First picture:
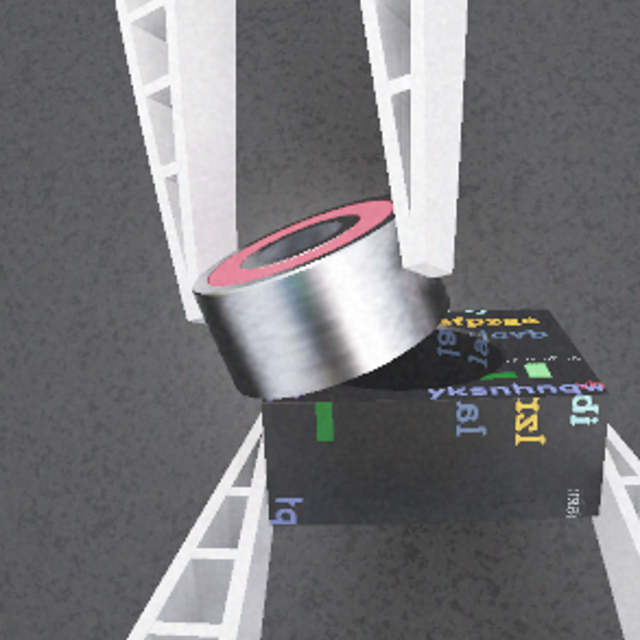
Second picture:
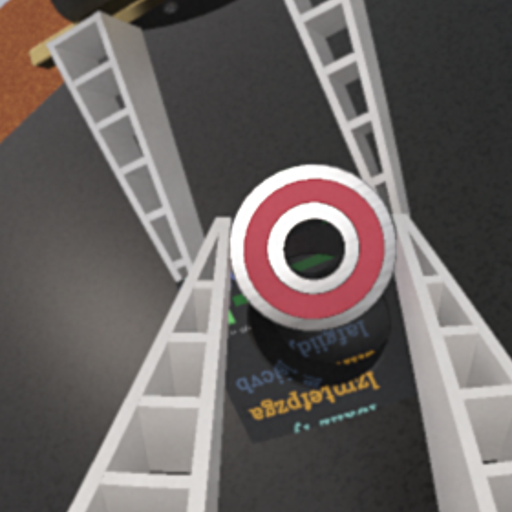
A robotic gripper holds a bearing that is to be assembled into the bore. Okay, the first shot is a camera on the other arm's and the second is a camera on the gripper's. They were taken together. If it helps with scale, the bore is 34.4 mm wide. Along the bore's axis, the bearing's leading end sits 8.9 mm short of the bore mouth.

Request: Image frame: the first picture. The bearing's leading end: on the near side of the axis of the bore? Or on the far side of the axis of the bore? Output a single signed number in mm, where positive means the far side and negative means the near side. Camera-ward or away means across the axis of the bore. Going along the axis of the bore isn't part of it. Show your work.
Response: The first picture: leading end at (341, 339), bore at (402, 353)
The second picture: leading end at (309, 244), bore at (317, 323)
Let g be the gap along the axis, d the offset away from the first picture's camera, and s the offset to the right in the first picture
s ≈ -9.6 mm
In the first picture it looks 2.1 mm out along the axis: 0.95 g + 0.32 d + 0.01 s = 2.1
In the second picture it looks -11.4 mm across the axis (right is positive): 0.84 d - 0.54 s = -11.4
Solving: g = 9.0 mm, d = -19.7 mm
So: -19.7
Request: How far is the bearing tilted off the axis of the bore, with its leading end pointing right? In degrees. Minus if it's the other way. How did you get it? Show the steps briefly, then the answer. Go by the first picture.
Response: Leading end at (341, 339)
10 mm back along its center line: (315, 277)
If it were straight, that would be at (339, 271)
The difference has a component of 24.1 px left
At about 7.03 px/mm, that's 24.1 / 7.03 = 3.4 mm
Its tail end leans asin(3.4 / 10) = 20° that way, so its leading end points right
So: 20
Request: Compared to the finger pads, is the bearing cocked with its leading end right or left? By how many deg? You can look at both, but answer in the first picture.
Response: 0°
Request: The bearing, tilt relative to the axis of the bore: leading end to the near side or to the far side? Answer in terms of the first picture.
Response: Far side
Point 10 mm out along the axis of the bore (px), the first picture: (402, 296)
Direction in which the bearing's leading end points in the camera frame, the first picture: [0.36, 0.90, 0.25]
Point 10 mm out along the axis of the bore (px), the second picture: (306, 338)
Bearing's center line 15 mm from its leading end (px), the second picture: (313, 248)
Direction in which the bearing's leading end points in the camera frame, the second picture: [0.05, 0.15, 0.99]
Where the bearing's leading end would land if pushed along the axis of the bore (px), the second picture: (319, 235)
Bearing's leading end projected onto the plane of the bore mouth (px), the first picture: (342, 396)
